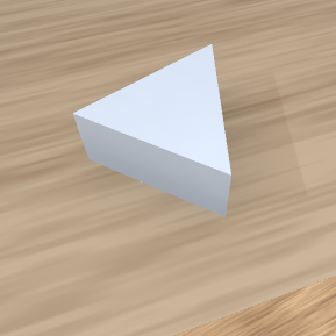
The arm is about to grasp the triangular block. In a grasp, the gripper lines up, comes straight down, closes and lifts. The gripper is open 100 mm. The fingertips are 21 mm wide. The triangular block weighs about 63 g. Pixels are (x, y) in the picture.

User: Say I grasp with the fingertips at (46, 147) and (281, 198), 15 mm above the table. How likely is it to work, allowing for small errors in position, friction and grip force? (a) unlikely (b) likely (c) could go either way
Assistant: b
